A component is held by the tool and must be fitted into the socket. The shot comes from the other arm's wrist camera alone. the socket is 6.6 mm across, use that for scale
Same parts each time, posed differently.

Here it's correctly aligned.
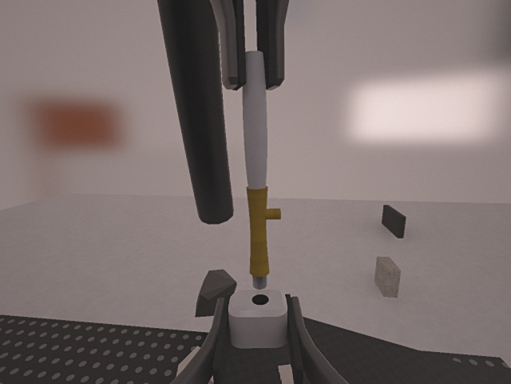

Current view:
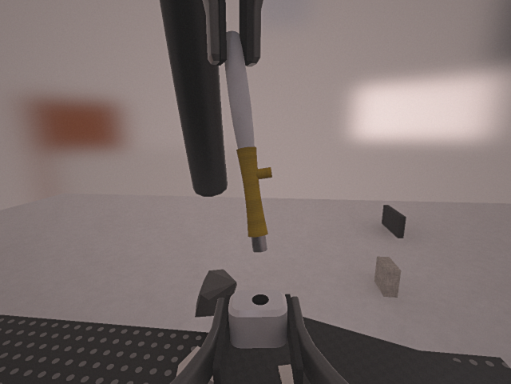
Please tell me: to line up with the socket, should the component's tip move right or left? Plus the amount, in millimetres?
left, 0.5 mm

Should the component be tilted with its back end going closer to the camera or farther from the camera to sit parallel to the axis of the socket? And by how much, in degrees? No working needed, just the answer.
closer, 13 degrees

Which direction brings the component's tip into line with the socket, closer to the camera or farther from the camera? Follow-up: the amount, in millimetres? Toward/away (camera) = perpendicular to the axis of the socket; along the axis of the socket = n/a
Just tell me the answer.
closer, 1.1 mm

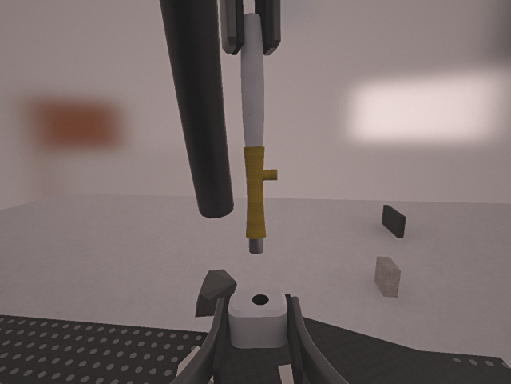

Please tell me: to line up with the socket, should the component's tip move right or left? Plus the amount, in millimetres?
right, 1.0 mm

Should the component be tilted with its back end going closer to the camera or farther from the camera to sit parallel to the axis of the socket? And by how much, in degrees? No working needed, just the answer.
closer, 6 degrees

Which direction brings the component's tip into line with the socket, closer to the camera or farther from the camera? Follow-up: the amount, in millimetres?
closer, 0.8 mm

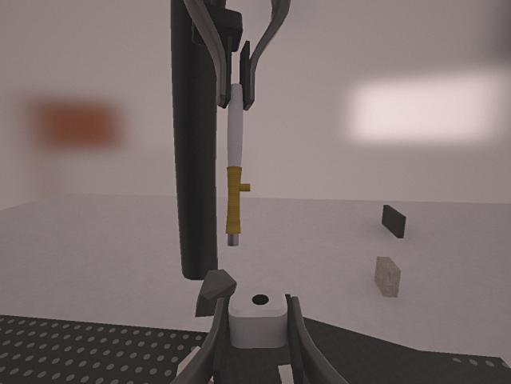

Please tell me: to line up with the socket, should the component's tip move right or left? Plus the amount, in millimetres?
right, 11.6 mm

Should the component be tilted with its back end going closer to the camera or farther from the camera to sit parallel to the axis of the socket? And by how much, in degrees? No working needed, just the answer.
closer, 18 degrees

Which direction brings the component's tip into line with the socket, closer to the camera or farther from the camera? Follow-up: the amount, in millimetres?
closer, 30.3 mm
